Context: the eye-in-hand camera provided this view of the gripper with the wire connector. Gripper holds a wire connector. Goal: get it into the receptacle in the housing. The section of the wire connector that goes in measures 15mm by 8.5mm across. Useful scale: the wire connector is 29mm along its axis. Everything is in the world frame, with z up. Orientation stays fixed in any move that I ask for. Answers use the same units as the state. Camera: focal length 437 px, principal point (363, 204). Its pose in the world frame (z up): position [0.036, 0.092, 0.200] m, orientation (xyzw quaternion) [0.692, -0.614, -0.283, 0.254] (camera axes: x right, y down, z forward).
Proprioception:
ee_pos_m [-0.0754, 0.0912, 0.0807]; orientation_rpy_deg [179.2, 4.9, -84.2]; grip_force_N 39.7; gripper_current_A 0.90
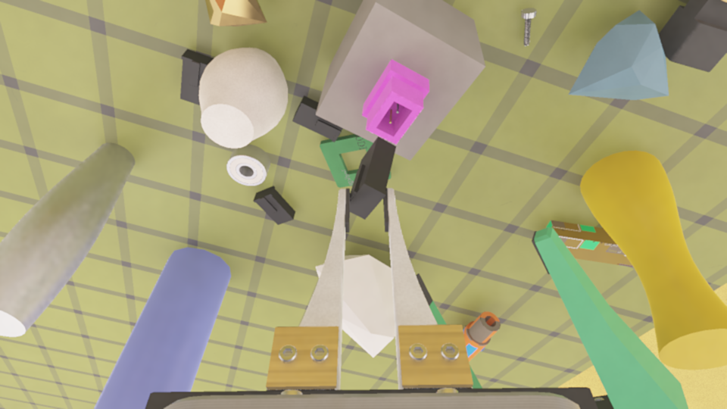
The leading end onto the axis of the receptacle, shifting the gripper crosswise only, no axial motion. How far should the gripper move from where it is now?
[0.0073, -0.0049, 0.0000]
